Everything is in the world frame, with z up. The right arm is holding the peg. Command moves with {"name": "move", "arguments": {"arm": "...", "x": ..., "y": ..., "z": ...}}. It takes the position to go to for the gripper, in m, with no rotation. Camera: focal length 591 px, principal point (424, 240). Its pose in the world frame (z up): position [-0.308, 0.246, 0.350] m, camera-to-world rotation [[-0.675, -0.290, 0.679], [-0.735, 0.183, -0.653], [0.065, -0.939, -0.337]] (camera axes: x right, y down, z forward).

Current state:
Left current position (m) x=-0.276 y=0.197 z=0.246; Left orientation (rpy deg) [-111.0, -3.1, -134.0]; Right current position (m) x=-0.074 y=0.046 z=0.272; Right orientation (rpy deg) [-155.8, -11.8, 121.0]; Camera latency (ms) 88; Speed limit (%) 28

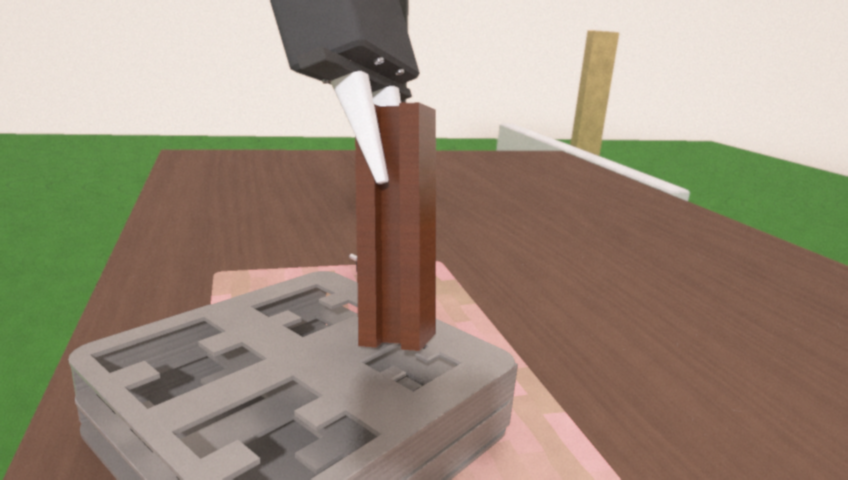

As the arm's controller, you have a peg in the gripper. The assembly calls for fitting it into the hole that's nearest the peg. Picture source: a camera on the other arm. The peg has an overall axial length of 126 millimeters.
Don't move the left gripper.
{"name": "move", "arguments": {"arm": "left", "x": -0.276, "y": 0.197, "z": 0.246}}

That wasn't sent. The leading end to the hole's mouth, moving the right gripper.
{"name": "move", "arguments": {"arm": "right", "x": -0.084, "y": 0.045, "z": 0.263}}
